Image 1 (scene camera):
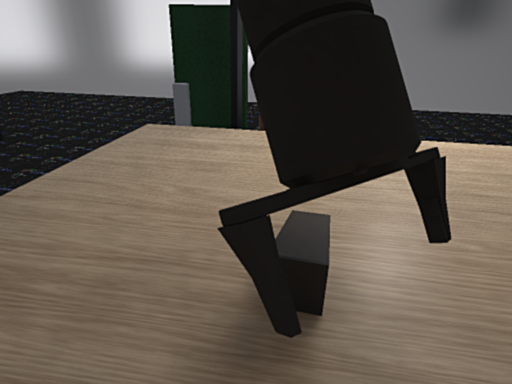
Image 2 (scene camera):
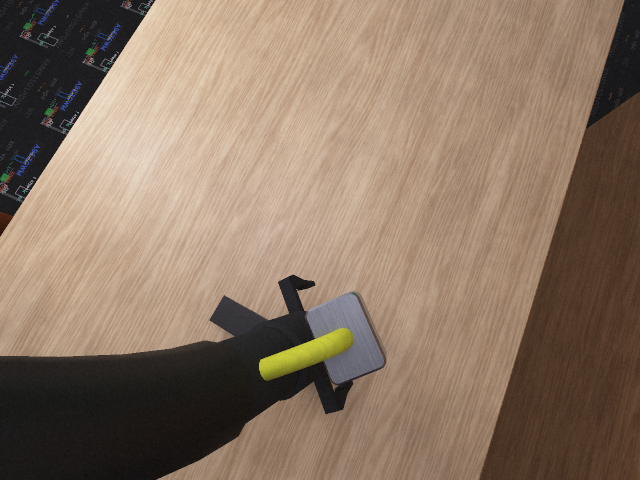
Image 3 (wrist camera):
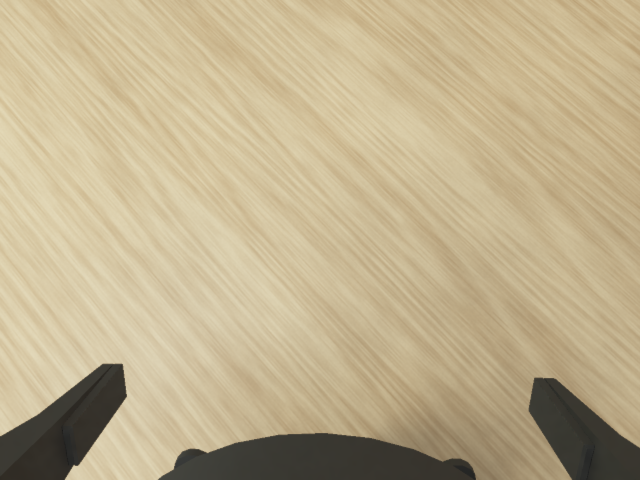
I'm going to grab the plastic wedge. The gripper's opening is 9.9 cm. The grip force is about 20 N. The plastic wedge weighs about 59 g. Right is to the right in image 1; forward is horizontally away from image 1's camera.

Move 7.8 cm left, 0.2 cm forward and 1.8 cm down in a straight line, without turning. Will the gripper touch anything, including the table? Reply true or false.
true
